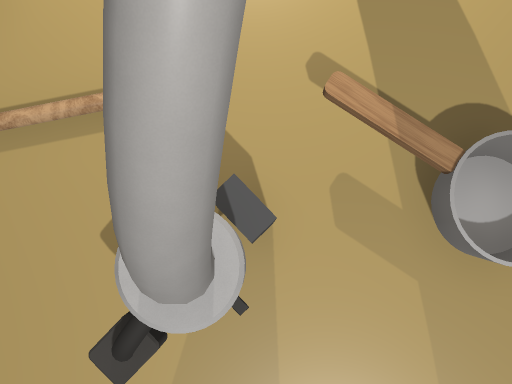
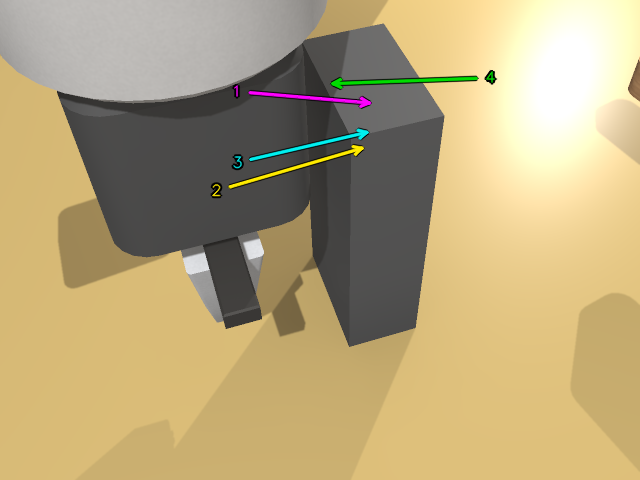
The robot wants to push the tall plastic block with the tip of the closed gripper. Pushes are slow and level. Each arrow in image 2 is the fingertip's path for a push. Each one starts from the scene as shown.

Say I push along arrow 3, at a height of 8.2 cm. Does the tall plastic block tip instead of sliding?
Yes.

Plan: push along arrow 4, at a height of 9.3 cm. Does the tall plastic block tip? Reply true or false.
true
